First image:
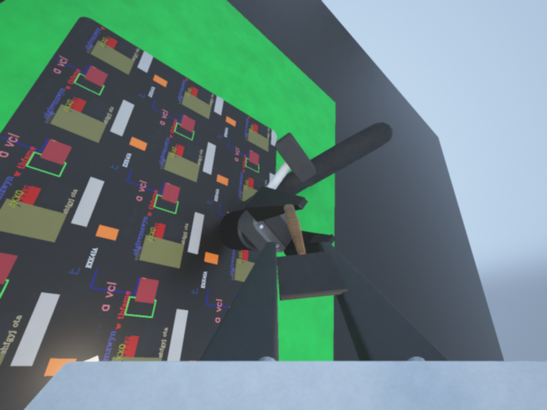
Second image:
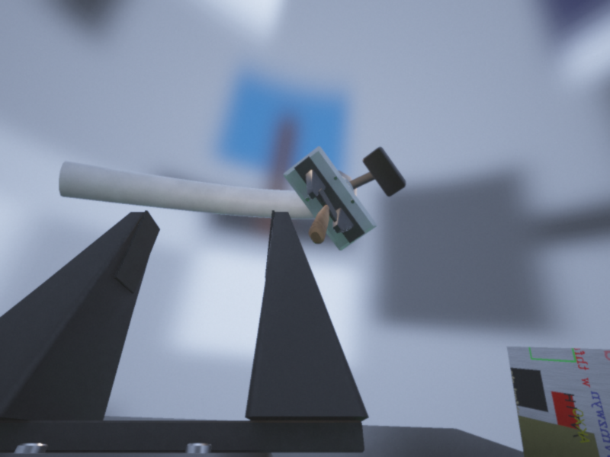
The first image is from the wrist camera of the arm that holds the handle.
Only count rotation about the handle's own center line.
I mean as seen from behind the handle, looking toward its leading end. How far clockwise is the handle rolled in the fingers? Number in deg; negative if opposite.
-5.9
